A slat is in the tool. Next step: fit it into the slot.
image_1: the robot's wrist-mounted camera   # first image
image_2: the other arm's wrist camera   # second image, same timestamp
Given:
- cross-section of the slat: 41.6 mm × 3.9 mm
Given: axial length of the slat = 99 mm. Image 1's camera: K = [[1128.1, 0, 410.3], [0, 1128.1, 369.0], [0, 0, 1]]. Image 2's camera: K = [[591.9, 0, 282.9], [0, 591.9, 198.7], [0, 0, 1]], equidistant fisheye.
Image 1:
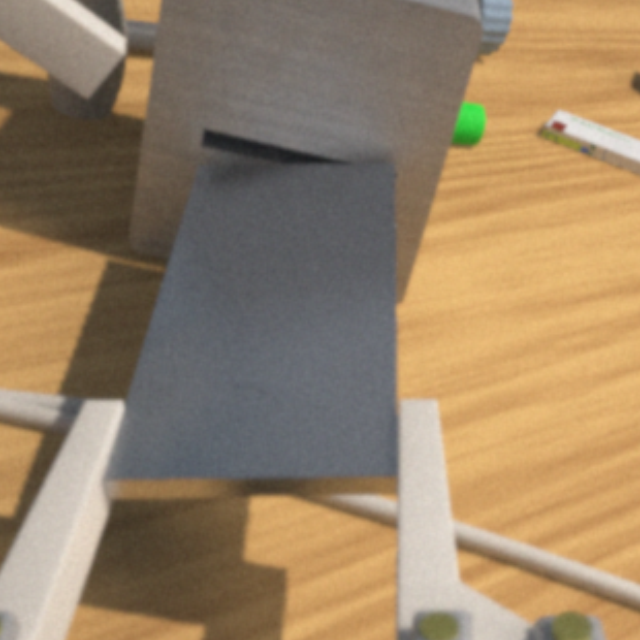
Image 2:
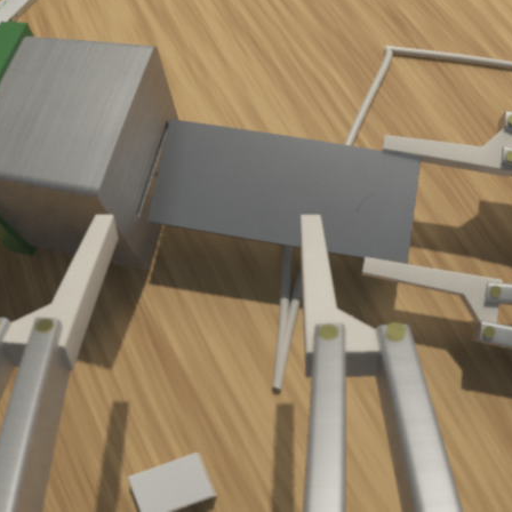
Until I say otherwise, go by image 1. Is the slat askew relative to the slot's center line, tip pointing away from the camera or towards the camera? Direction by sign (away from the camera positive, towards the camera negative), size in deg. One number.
-2
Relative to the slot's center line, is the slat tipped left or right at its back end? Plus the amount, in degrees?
right, 1°
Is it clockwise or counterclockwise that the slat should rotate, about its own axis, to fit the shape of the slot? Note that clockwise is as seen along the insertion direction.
clockwise
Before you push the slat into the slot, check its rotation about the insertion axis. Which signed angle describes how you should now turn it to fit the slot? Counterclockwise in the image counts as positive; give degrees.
-15°
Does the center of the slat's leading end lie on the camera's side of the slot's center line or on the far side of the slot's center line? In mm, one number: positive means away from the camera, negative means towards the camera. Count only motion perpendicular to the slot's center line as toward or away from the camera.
1.8
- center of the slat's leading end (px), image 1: x=297, y=172
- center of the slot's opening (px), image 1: x=299, y=160
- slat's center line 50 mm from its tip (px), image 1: x=279, y=299
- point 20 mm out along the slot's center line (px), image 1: x=292, y=202
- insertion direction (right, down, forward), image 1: [-0.01, -0.57, 0.82]
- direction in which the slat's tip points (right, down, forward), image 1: [-0.02, -0.59, 0.81]
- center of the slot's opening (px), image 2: x=153, y=166
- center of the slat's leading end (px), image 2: x=159, y=170
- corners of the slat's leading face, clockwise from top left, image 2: x=169, y=118, x=171, y=121, x=149, y=222, x=146, y=220
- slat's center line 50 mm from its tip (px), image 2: x=285, y=189
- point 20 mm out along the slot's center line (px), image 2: x=202, y=174
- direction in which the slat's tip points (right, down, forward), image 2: [-0.98, -0.16, 0.08]
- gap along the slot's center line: 2.2 mm
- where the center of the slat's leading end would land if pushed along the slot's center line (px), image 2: x=154, y=169
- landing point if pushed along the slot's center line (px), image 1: x=298, y=168
